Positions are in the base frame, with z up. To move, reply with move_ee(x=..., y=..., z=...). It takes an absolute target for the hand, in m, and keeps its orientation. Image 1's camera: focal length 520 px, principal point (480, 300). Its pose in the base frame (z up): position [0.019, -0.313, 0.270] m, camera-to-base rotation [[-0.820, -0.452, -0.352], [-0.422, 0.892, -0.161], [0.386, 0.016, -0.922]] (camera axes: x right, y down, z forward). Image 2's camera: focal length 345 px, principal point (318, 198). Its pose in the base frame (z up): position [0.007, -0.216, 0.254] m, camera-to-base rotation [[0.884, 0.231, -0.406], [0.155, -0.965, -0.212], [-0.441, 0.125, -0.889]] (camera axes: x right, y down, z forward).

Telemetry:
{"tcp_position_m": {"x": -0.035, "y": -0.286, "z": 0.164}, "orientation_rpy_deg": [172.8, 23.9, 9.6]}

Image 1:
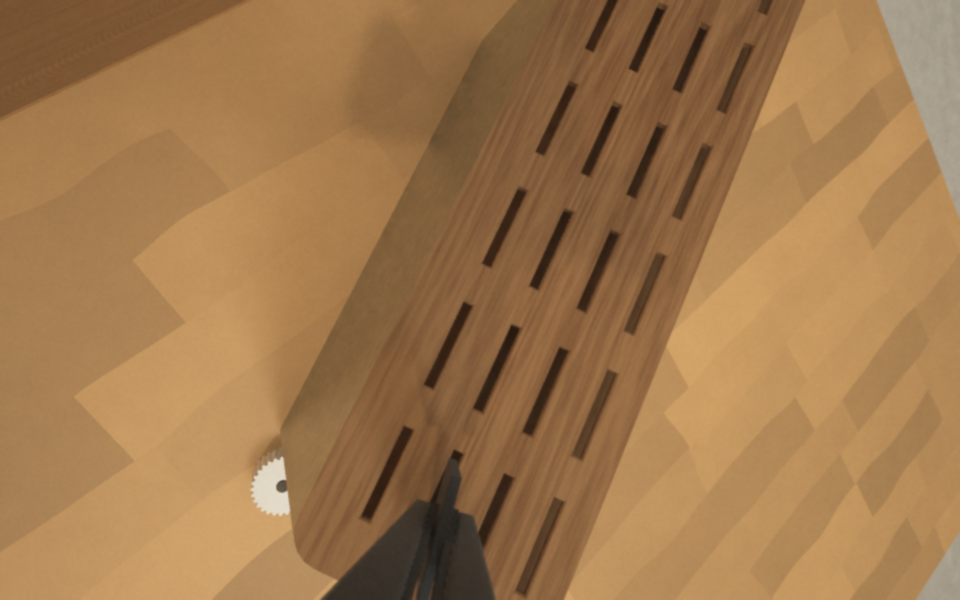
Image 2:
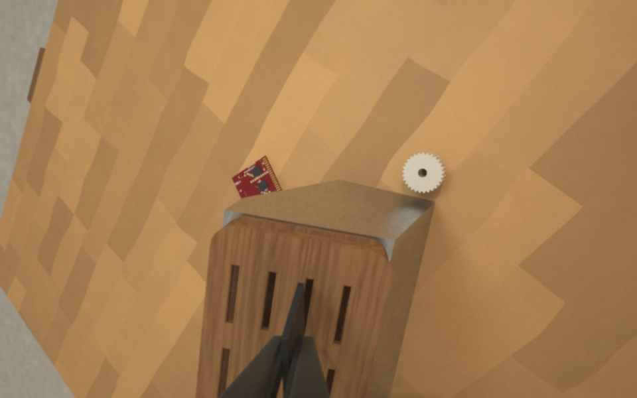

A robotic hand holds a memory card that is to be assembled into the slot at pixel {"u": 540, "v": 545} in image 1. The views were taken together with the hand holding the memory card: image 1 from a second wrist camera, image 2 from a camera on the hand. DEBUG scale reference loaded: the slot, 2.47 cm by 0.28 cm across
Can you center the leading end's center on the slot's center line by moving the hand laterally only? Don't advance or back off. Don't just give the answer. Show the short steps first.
Now at {"x": -0.035, "y": -0.286, "z": 0.164}
Move by {"x": -0.026, "y": -0.001, "z": 0.010}
x: -0.035 - 0.026 = -0.061
y: -0.286 - 0.001 = -0.287
z: 0.164 + 0.010 = 0.174
Answer: move_ee(x=-0.061, y=-0.287, z=0.174)

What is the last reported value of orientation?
[172.8, 23.9, 9.6]

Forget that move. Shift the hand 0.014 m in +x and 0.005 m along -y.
move_ee(x=-0.021, y=-0.291, z=0.164)
